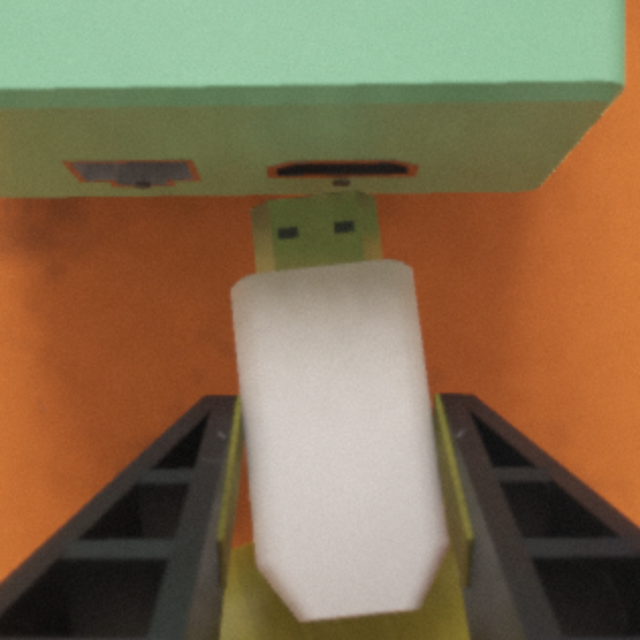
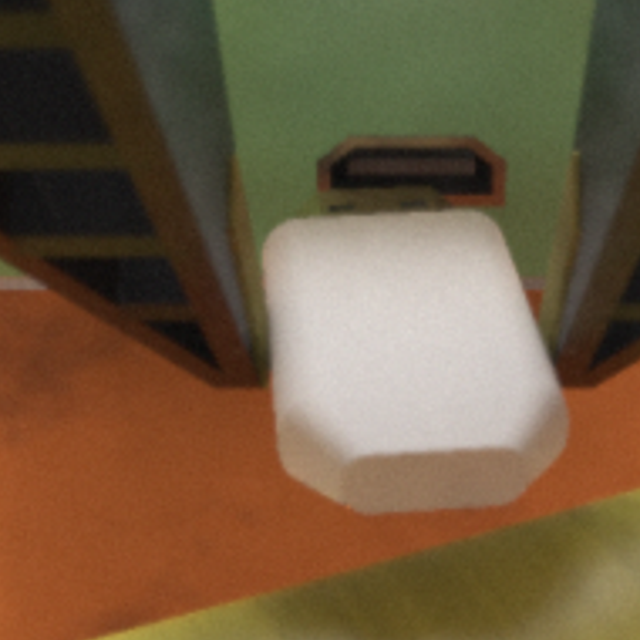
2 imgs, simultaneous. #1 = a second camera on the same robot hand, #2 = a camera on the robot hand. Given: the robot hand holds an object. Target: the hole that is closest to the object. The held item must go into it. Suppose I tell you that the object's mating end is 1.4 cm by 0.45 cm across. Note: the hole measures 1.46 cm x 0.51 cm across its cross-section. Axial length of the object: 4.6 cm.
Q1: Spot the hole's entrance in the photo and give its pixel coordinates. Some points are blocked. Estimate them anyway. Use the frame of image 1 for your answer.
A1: (342, 168)
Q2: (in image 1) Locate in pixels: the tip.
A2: (312, 203)
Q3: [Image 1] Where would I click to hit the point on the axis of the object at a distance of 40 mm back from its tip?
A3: (352, 557)
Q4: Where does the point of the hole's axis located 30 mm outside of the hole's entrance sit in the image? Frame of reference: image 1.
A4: (343, 441)
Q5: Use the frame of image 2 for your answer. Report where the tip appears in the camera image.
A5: (373, 212)
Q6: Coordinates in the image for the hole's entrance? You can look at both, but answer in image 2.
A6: (411, 171)
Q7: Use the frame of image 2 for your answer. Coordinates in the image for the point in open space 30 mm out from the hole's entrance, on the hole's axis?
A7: (412, 396)
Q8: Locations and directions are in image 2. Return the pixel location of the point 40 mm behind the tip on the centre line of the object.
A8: (424, 435)
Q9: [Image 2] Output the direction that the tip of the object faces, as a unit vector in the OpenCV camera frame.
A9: [-0.10, -0.57, 0.81]
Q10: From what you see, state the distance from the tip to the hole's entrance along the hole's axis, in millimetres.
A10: 3.3 mm
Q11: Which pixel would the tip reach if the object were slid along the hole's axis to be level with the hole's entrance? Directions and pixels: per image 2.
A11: (374, 190)
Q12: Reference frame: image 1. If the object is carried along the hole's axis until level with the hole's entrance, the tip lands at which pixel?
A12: (312, 173)
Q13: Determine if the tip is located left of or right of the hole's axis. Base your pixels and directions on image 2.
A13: left
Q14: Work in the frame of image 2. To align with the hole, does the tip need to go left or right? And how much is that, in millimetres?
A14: right, 3.3 mm
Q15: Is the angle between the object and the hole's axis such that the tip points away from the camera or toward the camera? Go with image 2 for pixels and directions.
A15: away
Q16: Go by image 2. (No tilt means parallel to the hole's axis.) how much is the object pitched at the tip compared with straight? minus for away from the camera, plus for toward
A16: -13°
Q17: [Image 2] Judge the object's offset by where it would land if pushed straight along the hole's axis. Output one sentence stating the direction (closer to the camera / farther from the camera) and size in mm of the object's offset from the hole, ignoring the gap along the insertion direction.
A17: The object is 2.0 mm farther from the camera.
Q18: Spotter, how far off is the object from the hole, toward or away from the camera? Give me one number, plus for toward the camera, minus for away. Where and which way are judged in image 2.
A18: -2.0 mm
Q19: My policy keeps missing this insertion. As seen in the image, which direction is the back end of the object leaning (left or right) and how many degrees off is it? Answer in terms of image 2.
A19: Right, 6 degrees
